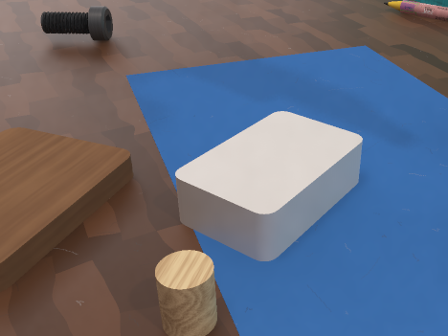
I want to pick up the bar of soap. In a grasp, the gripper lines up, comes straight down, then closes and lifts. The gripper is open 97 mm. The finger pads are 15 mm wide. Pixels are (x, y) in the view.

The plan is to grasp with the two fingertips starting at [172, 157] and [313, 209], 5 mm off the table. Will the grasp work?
No
